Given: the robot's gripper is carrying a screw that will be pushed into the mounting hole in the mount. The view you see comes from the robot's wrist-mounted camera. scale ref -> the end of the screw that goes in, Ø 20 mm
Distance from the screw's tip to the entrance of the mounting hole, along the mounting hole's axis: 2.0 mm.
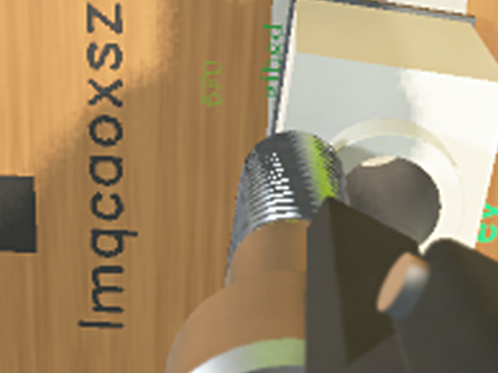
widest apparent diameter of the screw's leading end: 96 px
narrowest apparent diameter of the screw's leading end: 91 px
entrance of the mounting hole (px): (387, 207)
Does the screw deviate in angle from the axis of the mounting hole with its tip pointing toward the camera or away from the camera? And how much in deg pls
1 degree away
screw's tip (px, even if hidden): (292, 179)
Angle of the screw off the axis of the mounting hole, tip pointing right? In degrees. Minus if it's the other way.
-1
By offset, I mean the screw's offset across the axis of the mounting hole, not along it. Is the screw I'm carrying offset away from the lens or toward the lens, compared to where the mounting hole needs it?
It's offset toward the lens.
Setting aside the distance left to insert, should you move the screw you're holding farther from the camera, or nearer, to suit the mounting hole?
Farther
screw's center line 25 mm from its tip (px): (292, 226)
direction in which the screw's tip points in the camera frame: [0.00, -0.36, 0.93]
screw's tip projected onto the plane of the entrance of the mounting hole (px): (292, 175)
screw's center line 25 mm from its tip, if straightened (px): (291, 228)
